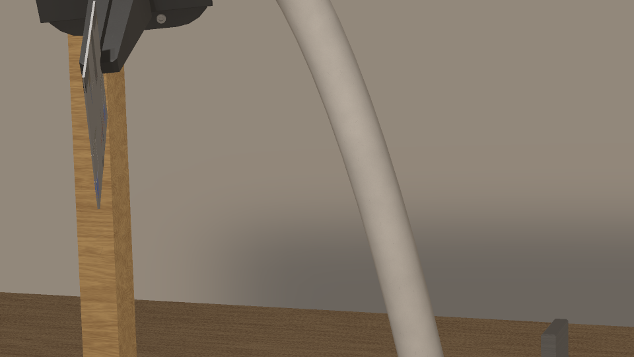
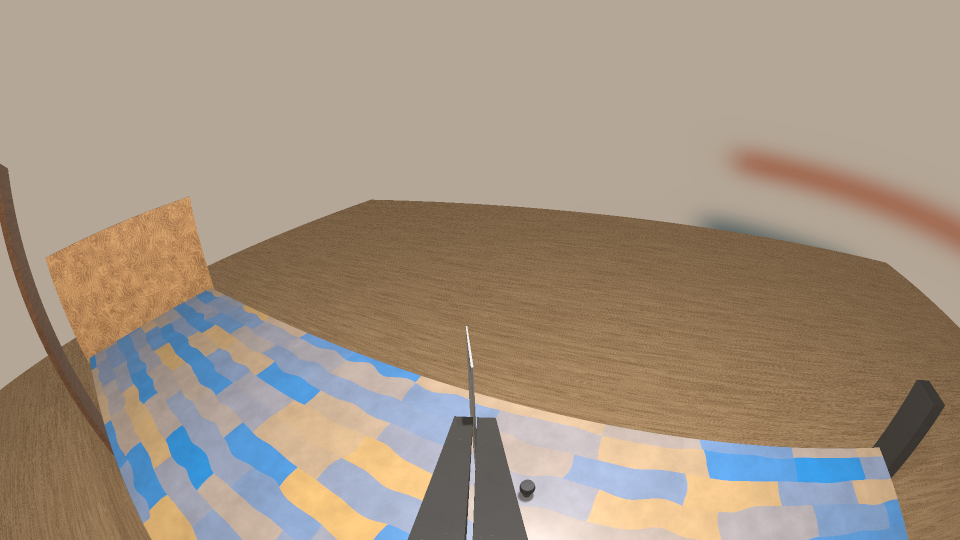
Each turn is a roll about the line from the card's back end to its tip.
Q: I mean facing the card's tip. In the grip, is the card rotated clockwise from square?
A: yes

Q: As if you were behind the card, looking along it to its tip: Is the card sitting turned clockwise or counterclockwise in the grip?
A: counterclockwise

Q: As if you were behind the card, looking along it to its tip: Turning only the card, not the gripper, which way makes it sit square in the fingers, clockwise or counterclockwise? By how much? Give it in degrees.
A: 4.4 deg clockwise

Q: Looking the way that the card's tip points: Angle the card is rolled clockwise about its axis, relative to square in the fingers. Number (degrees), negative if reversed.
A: -4.4
